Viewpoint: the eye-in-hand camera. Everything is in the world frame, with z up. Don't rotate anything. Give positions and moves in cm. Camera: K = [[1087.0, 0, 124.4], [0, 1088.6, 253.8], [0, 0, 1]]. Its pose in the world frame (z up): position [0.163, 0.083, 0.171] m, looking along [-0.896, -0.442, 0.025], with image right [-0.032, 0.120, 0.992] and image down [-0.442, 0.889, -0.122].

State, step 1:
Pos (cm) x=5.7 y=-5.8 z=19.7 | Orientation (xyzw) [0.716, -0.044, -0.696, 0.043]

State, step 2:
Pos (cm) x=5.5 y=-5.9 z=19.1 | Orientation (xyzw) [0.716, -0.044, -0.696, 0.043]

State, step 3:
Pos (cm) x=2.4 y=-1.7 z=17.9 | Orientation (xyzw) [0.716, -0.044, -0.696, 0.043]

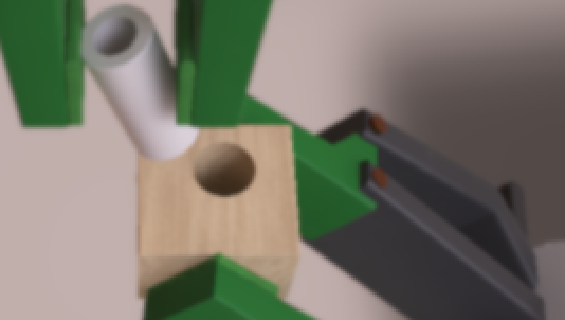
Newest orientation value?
[0.716, -0.044, -0.696, 0.043]
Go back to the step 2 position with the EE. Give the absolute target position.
x=5.5 y=-5.9 z=19.1
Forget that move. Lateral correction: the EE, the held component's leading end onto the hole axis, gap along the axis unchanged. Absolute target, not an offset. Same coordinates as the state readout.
x=2.4 y=-2.2 z=19.2
